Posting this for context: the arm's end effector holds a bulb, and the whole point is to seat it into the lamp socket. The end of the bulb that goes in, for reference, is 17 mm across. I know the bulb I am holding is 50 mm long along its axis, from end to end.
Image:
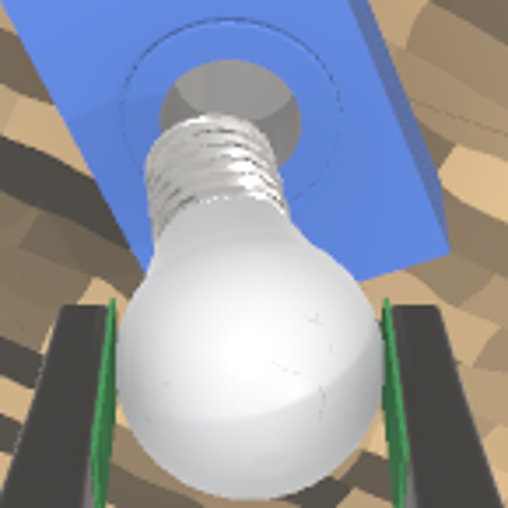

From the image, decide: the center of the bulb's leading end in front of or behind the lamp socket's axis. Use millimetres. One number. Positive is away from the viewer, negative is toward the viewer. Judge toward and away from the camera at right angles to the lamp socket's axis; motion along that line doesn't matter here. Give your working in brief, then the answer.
Leading end at [208, 164], lamp socket at [230, 123]
Gap along the axis ≈ 6.6 mm
Pushed straight in, it lands at [211, 138]
Its miss has a component of 17.5 px away from the viewer
Scale that way ≈ 6.71 px/mm
Offset = 17.5 / 6.71 = 2.6 mm
=> 2.6
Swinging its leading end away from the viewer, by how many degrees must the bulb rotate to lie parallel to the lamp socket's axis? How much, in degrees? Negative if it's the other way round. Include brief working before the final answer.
Leading end at [208, 164]
50 mm back along its center line: [269, 463]
If it were straight, that would be at [179, 417]
The difference has a component of 45.5 px away from the viewer
At about 7.47 px/mm, that's 45.5 / 7.47 = 6.1 mm
Its back end leans asin(6.1 / 50) = 7° that way, so its leading end points toward the viewer
=> 7
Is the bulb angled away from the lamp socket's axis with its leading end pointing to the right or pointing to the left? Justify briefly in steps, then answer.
Leading end at [208, 164]
50 mm back along its center line: [269, 463]
If it were straight, that would be at [179, 417]
The difference has a component of 95.8 px to the right
At about 9.89 px/mm, that's 95.8 / 9.89 = 9.7 mm
Its back end leans asin(9.7 / 50) = 11° that way, so its leading end points to the left
=> Left
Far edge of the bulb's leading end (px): [202, 210]
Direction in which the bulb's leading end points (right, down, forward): [-0.15, -0.66, 0.74]
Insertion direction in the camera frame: [0.04, -0.55, 0.84]
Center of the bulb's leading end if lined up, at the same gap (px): [228, 148]
